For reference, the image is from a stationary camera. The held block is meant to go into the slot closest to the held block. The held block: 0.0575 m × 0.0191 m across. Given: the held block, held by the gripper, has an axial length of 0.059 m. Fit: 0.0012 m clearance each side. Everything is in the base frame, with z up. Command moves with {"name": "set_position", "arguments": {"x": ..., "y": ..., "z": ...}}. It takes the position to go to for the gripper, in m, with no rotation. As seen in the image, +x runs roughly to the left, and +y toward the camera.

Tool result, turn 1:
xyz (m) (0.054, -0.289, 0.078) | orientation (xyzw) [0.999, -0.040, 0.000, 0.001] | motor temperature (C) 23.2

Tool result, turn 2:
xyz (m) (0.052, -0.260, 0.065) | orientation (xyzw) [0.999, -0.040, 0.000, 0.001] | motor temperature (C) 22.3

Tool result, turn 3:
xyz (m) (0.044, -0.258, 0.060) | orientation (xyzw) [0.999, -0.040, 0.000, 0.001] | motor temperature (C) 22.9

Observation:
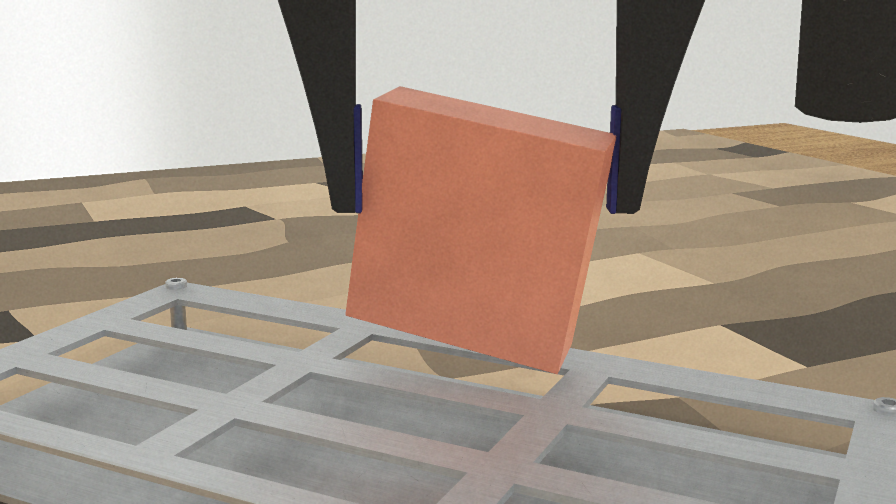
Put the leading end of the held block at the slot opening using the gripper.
{"name": "set_position", "arguments": {"x": 0.047, "y": -0.257, "z": 0.051}}
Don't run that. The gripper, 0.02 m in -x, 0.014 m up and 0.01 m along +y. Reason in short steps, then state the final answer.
Now at (0.044, -0.258, 0.060)
Move by (-0.020, 0.010, 0.014)
x: 0.044 - 0.020 = 0.024
y: -0.258 + 0.010 = -0.248
z: 0.060 + 0.014 = 0.074
Final answer: {"name": "set_position", "arguments": {"x": 0.024, "y": -0.248, "z": 0.074}}
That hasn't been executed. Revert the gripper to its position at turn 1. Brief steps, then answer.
Now at (0.044, -0.258, 0.060)
Move by (0.010, -0.031, 0.018)
x: 0.044 + 0.010 = 0.054
y: -0.258 - 0.031 = -0.289
z: 0.060 + 0.018 = 0.078
Final answer: {"name": "set_position", "arguments": {"x": 0.054, "y": -0.289, "z": 0.078}}
